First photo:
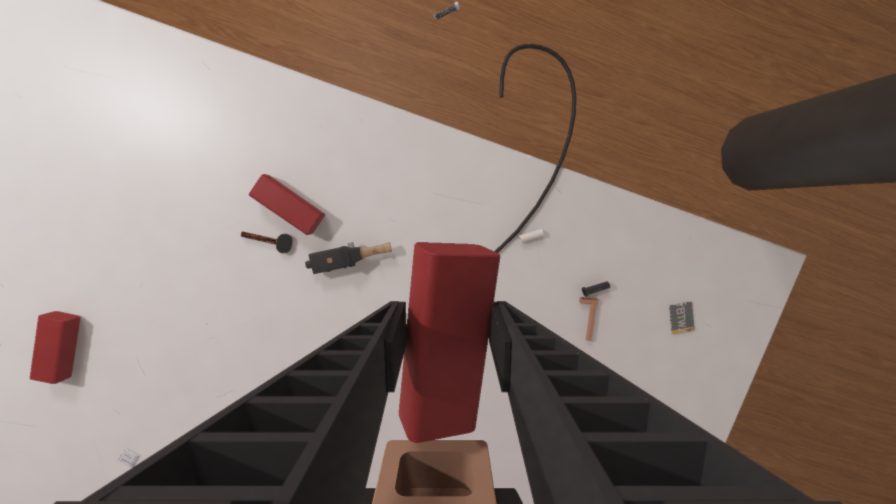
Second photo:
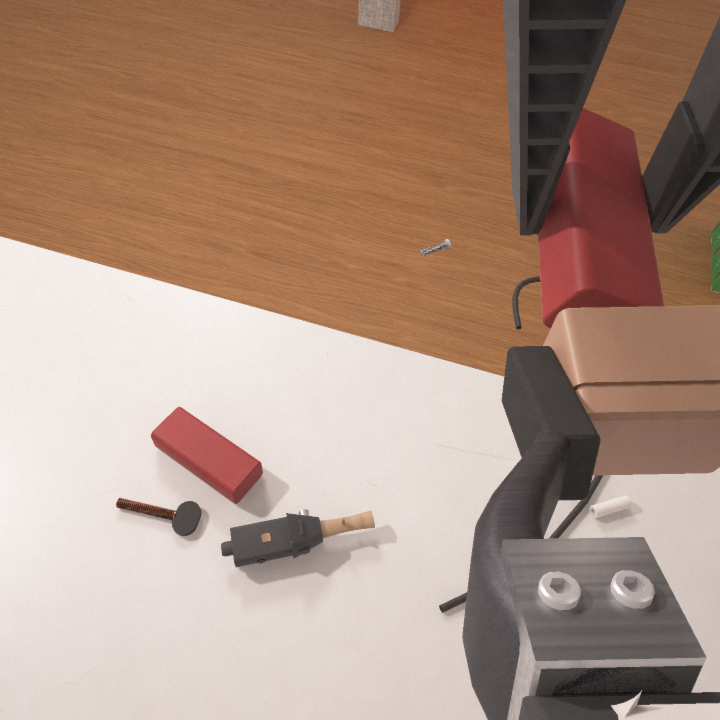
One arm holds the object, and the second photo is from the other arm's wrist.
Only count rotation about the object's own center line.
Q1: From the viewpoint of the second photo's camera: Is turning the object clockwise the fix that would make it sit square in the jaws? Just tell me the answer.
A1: no
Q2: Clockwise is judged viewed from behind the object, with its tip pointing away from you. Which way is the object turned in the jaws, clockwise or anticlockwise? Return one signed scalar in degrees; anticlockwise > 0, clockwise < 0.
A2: 22
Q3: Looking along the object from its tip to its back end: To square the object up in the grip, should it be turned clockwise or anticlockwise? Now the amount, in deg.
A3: 22° anticlockwise
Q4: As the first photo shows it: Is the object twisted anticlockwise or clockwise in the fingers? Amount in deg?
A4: 22° anticlockwise
